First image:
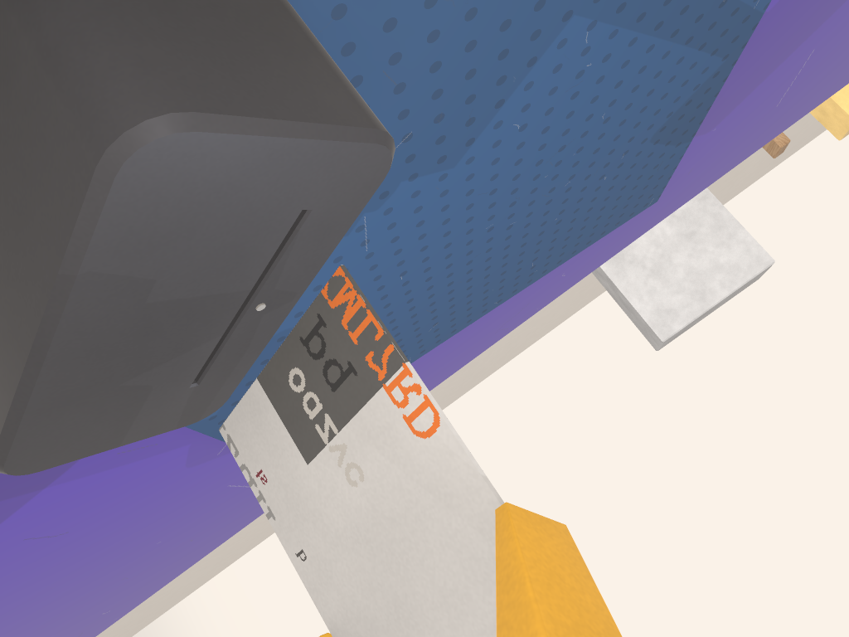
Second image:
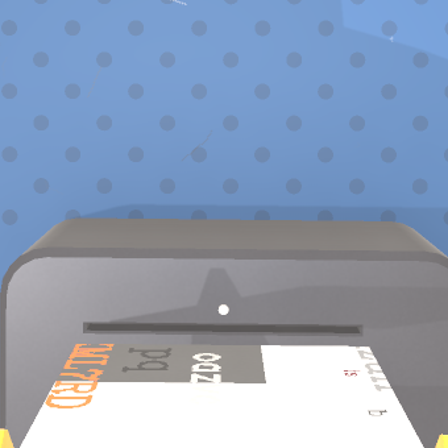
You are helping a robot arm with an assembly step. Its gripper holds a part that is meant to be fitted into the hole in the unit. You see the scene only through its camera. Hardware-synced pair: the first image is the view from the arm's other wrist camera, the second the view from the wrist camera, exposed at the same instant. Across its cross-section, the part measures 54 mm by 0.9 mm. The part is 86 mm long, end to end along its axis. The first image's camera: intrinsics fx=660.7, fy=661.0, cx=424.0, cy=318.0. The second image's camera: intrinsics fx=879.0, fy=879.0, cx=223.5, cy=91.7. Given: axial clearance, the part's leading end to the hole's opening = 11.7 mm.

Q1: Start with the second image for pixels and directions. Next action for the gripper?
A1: It's lined up and straight, so push it straight in.

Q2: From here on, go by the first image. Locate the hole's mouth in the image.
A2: [243, 309]

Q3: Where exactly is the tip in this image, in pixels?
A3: [273, 356]

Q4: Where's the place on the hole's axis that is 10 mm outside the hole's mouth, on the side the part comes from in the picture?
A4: [268, 350]

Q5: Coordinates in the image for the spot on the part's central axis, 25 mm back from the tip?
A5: [340, 468]

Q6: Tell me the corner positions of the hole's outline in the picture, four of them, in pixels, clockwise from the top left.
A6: [300, 216], [306, 215], [199, 382], [193, 383]

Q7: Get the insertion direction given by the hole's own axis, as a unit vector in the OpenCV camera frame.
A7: [-0.55, -0.78, 0.29]

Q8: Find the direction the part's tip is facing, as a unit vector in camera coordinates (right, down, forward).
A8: [-0.55, -0.78, 0.29]

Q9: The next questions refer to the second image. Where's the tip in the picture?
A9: [222, 347]

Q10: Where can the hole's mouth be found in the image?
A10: [223, 329]

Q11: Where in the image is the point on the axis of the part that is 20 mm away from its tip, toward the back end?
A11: [222, 385]

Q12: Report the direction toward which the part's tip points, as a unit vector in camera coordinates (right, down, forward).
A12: [0.00, -0.02, 1.00]

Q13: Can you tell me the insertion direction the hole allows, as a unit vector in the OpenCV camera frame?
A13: [0.00, -0.02, 1.00]

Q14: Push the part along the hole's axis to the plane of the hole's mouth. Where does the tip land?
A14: [222, 328]

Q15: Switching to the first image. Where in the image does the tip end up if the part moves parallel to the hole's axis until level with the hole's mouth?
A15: [244, 308]
